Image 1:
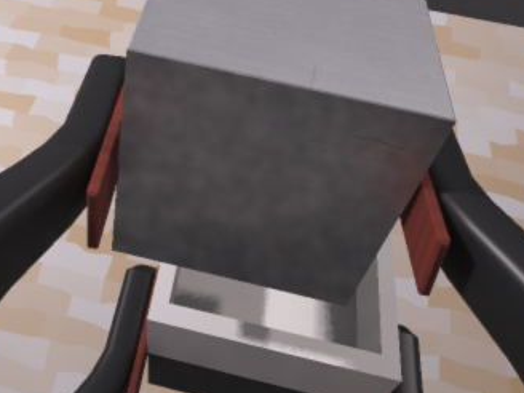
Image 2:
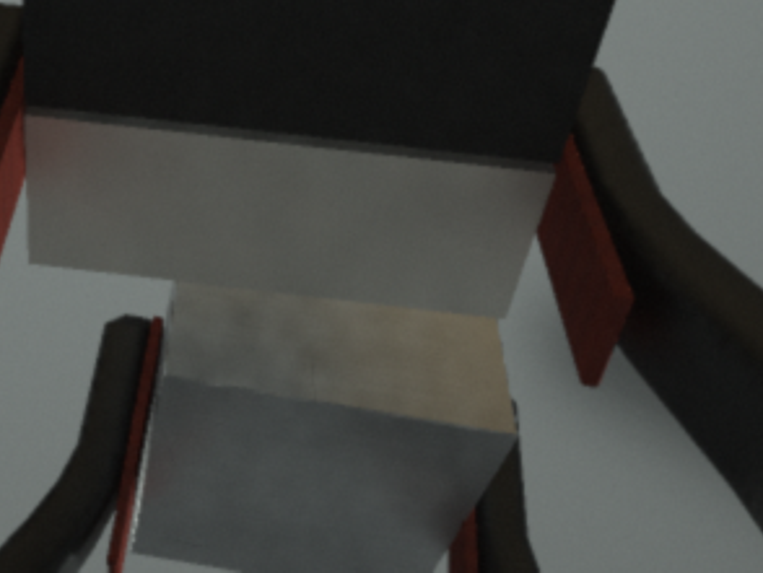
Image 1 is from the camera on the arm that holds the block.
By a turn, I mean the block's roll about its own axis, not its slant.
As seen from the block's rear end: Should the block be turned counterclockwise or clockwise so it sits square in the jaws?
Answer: Counterclockwise
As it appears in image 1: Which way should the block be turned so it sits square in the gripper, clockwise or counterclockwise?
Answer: Counterclockwise
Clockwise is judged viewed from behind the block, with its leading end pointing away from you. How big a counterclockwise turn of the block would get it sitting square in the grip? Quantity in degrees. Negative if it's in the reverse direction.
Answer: 3
